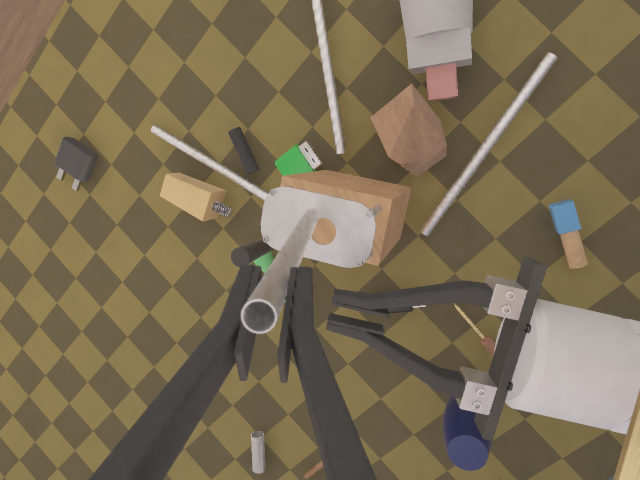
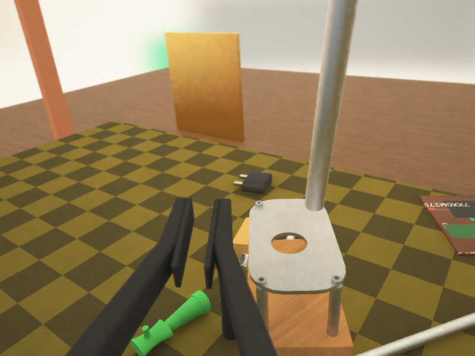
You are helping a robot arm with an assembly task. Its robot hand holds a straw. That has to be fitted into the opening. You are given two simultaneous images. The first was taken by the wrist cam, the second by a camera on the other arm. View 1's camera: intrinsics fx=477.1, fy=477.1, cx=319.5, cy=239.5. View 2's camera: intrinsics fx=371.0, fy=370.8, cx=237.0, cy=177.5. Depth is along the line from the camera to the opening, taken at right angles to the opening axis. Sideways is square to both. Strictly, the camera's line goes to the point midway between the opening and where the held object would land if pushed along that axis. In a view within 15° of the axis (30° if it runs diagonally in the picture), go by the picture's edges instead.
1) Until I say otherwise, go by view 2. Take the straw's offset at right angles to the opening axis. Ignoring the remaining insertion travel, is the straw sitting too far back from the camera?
Yes.

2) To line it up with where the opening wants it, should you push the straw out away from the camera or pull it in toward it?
Pull in

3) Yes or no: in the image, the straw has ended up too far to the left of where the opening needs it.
No

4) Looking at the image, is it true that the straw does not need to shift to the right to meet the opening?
Yes

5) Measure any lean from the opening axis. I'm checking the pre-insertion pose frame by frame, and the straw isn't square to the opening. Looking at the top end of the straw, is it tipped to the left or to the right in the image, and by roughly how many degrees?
To the right, about 4°

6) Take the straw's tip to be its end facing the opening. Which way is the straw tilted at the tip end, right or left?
Left

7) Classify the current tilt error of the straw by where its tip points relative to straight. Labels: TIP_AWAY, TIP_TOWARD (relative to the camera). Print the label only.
TIP_AWAY
